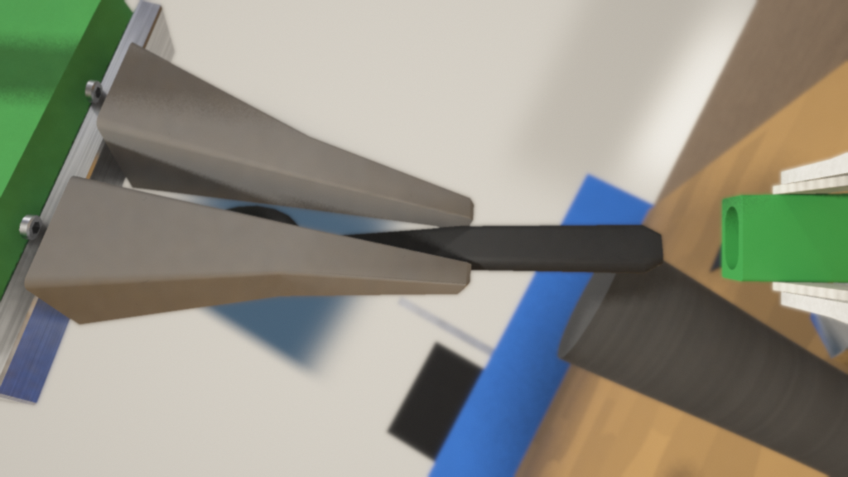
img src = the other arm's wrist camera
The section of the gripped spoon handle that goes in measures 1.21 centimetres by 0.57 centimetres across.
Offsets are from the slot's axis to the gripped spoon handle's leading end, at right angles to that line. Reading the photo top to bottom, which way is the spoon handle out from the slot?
Toward the bottom
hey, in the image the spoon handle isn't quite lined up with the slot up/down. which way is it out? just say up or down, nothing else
down
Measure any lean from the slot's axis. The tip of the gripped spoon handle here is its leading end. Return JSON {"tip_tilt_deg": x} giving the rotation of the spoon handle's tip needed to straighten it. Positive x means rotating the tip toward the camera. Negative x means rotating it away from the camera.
{"tip_tilt_deg": -4}
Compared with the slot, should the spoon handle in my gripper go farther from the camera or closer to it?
It should go farther from the camera.
